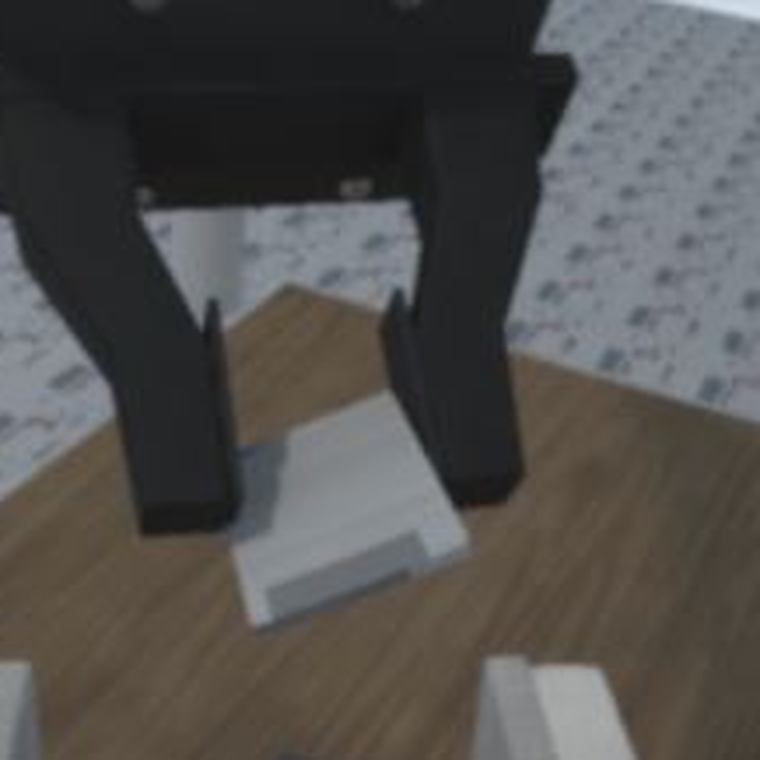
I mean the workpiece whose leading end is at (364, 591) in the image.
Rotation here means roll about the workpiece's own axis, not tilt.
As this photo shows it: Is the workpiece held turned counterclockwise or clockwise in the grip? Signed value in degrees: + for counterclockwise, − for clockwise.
+21
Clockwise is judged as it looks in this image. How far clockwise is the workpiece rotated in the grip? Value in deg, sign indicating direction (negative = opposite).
-21
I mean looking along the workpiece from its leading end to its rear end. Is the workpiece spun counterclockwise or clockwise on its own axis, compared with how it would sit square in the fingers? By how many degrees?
21 degrees counterclockwise
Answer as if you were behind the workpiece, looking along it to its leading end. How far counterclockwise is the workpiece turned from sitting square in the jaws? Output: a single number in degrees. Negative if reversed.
-21
